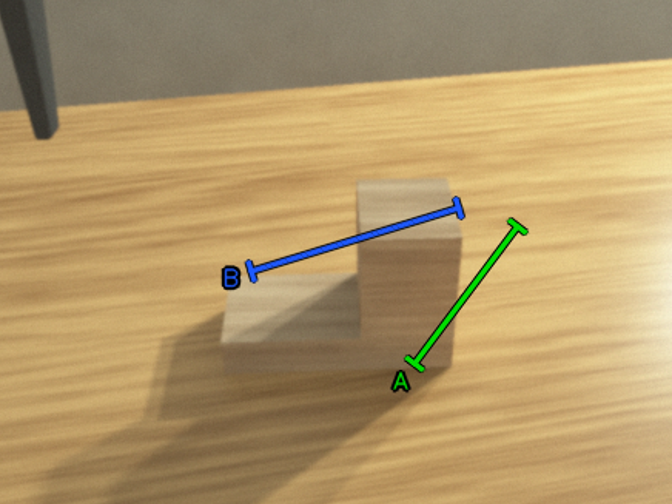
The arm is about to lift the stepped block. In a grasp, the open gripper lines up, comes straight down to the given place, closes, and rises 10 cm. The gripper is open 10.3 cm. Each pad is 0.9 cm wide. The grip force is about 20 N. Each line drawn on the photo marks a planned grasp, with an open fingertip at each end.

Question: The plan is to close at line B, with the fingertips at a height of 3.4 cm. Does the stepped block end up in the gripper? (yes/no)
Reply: no
